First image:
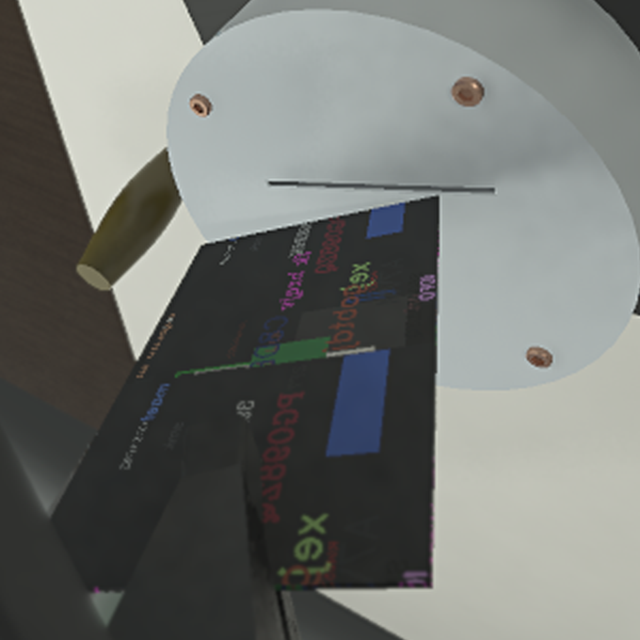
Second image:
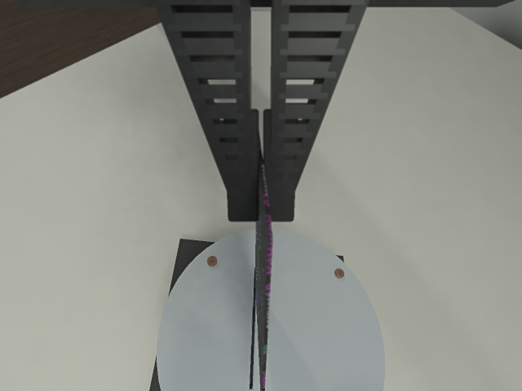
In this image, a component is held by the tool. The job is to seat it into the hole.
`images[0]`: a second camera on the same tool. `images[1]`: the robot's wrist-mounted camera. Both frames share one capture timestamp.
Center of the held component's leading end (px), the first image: (313, 222)
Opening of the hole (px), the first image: (368, 187)
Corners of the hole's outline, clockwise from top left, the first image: (270, 182), (487, 189), (489, 194), (272, 186)
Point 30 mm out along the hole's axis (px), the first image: (307, 285)
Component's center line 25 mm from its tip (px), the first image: (292, 288)
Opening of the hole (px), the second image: (253, 321)
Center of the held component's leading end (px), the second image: (258, 337)
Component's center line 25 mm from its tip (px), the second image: (259, 303)
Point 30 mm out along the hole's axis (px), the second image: (266, 308)
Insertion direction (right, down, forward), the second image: [-0.19, 0.53, 0.82]
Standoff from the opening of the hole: 11.8 mm
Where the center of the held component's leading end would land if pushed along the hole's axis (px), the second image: (254, 340)
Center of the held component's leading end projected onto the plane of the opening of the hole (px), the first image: (336, 188)

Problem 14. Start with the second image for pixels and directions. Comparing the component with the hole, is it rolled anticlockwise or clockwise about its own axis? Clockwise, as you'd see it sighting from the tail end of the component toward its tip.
Anticlockwise

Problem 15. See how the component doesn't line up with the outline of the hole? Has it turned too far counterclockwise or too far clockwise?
counterclockwise

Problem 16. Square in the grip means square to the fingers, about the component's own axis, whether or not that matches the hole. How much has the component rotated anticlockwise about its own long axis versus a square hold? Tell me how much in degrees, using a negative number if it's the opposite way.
3

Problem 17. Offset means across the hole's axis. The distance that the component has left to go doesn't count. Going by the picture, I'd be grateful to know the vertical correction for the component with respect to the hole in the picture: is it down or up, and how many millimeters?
Up, 8.4 mm

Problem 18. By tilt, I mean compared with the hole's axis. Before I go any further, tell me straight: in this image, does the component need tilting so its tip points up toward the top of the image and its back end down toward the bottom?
Yes

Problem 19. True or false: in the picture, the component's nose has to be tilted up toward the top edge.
True

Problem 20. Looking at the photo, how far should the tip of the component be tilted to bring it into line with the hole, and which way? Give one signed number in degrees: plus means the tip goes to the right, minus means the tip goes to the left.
-10°

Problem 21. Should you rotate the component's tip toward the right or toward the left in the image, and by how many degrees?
Toward the left, 10°

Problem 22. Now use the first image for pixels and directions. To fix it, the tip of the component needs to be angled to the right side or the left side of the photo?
It needs to be angled to the right side.

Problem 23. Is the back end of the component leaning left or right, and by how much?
Right, 9°

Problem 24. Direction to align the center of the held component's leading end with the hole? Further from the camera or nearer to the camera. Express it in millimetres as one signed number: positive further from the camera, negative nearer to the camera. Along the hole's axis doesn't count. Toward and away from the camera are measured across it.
-5.9

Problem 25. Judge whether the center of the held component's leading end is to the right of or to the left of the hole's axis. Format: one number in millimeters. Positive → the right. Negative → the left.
-5.9
